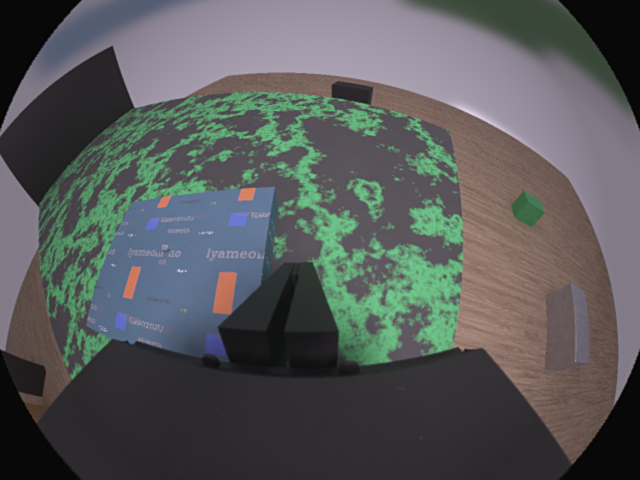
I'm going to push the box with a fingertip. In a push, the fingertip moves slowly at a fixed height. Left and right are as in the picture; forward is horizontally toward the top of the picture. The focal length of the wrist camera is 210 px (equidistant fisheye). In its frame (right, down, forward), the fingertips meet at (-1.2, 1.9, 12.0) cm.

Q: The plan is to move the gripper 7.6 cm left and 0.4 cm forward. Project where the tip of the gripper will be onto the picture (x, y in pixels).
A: (188, 264)

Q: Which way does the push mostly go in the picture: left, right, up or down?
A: left

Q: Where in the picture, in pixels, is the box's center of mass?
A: (168, 267)

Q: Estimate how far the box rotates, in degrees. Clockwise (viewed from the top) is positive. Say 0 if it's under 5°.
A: 0

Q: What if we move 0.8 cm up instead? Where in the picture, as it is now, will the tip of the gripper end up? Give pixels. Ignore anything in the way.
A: (298, 267)
